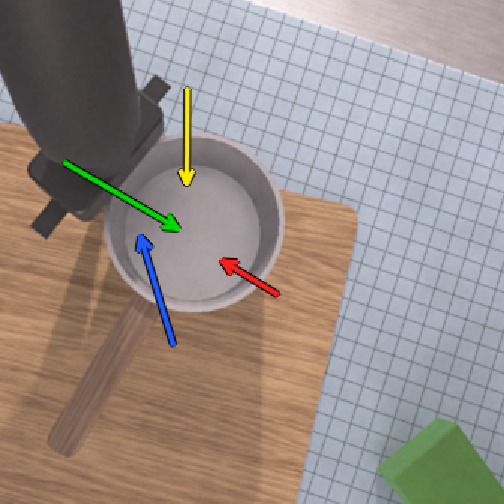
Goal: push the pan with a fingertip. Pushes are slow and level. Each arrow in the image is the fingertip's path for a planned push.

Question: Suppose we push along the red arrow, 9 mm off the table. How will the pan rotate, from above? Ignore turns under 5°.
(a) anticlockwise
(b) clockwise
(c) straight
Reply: c
